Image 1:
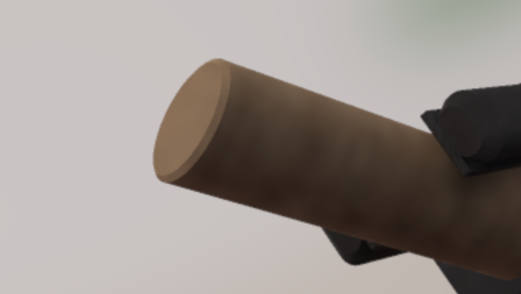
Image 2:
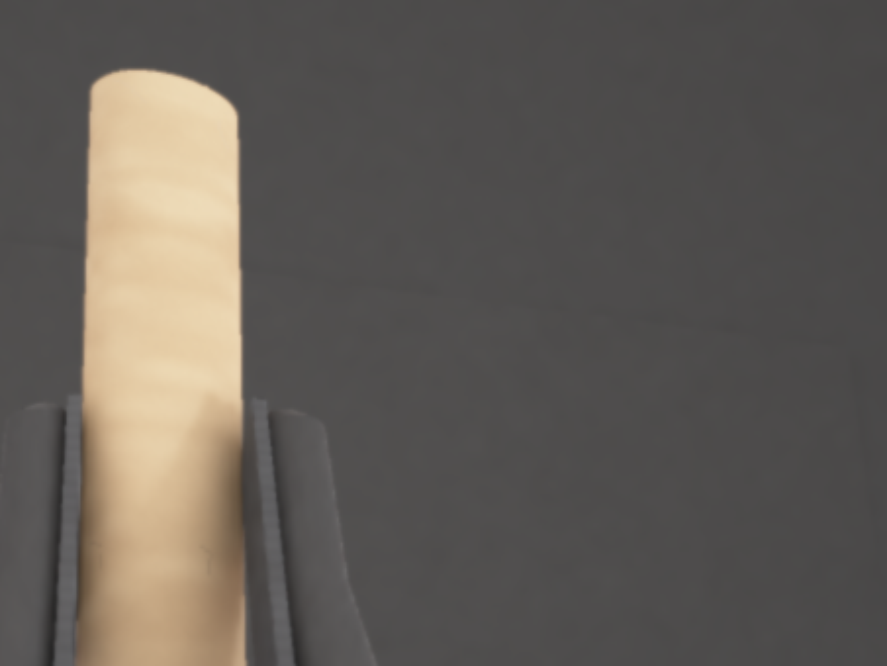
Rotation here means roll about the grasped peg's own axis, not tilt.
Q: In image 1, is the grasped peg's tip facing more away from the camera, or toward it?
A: toward

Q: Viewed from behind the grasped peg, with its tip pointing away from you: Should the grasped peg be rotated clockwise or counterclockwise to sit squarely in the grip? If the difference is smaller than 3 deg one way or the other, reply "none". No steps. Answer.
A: counterclockwise
